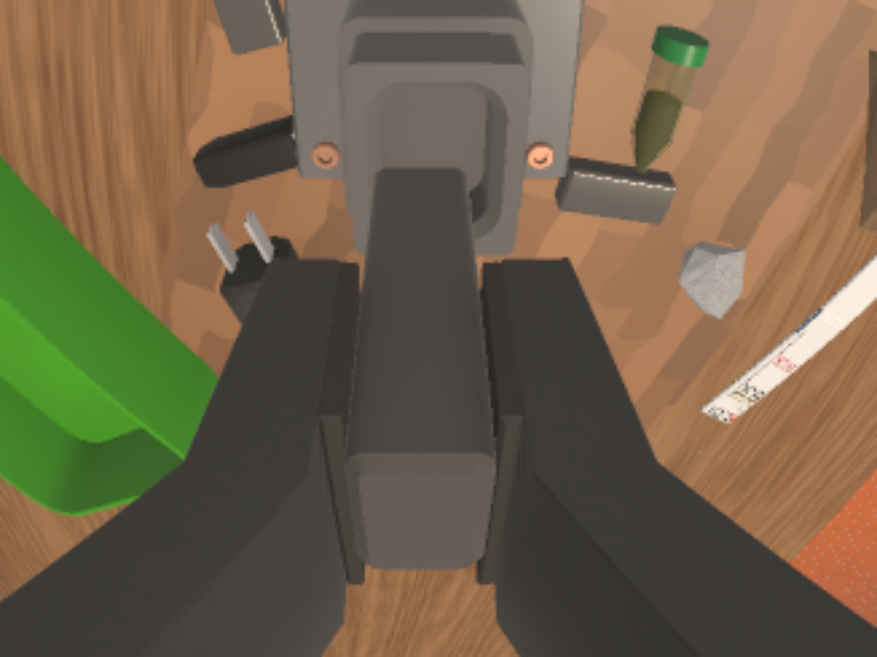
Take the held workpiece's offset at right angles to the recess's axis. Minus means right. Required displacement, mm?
-2 mm
